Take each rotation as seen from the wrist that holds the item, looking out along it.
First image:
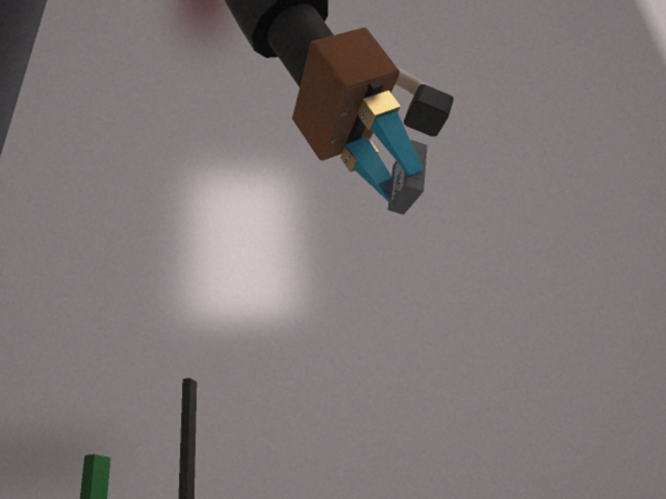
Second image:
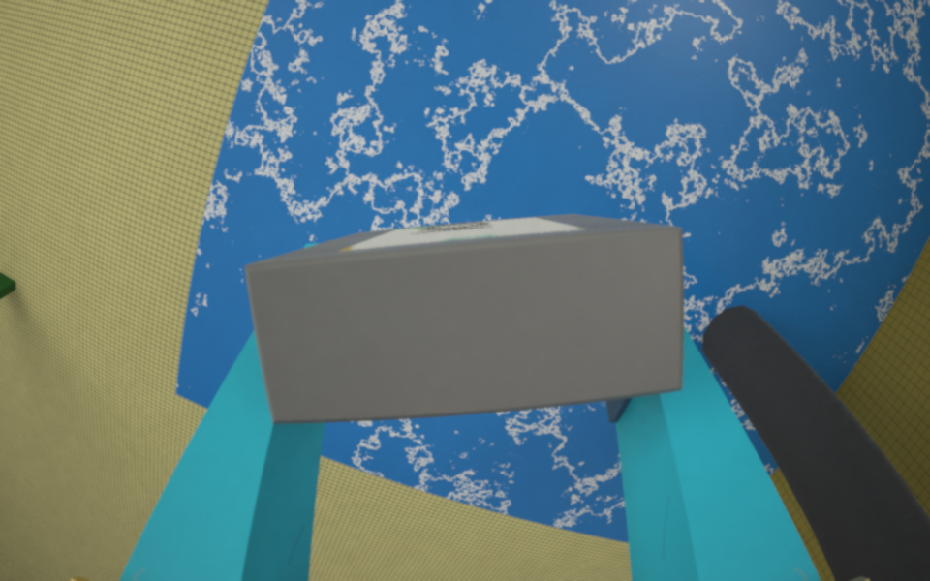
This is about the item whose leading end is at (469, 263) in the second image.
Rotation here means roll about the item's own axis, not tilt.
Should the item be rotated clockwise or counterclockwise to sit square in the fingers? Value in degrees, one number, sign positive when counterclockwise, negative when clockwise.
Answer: -5

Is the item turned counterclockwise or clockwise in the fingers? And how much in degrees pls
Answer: counterclockwise, 5 degrees
